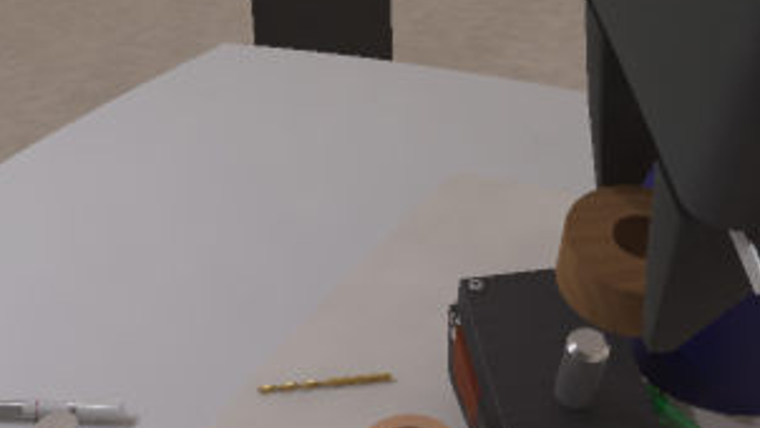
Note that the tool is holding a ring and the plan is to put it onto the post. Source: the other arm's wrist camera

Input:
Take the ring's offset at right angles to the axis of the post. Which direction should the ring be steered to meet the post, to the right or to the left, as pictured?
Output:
It should be steered to the left.
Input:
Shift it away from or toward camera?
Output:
Away
